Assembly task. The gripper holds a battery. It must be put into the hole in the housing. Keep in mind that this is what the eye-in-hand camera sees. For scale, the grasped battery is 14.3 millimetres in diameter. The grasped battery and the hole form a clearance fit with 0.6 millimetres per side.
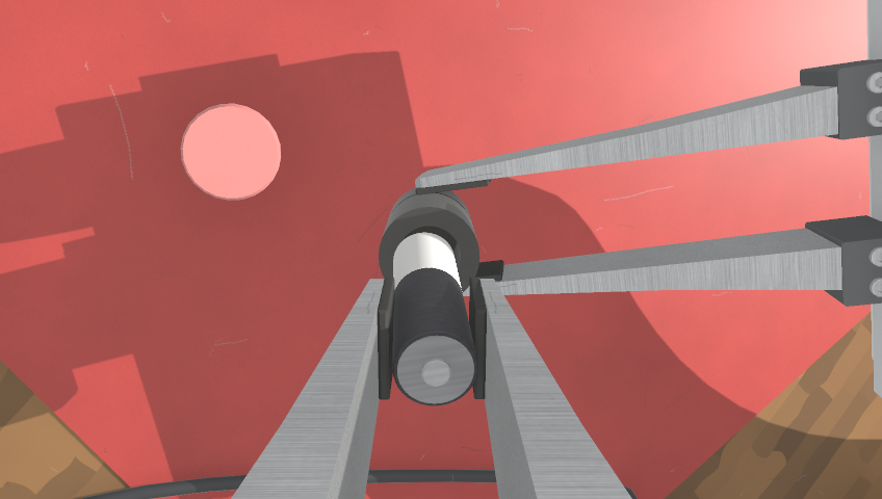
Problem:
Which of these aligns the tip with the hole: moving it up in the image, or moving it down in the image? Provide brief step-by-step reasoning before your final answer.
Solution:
Tip at (423, 260), hole at (429, 256)
Gap along the axis ≈ 8.5 mm
Pushed straight in, it lands at (424, 252)
Its miss has a component of 4.3 px up in the image
Scale that way ≈ 3.97 px/mm
Offset = 4.3 / 3.97 = 1.1 mm
Final answer: Down
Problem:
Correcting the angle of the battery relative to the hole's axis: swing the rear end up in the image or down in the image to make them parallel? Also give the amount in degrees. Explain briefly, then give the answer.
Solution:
Tip at (423, 260)
50 mm back along its center line: (435, 370)
If it were straight, that would be at (420, 333)
The difference has a component of 38.6 px down in the image
At about 5.71 px/mm, that's 38.6 / 5.71 = 6.8 mm
Its rear end leans asin(6.8 / 50) = 8° that way, so its tip points up in the image
Final answer: Up, 8 degrees
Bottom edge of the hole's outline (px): (429, 287)
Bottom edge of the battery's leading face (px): (423, 288)
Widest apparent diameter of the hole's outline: 63 px
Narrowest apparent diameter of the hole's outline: 61 px
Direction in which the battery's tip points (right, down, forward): [-0.06, -0.35, 0.93]
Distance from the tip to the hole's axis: 1.6 mm
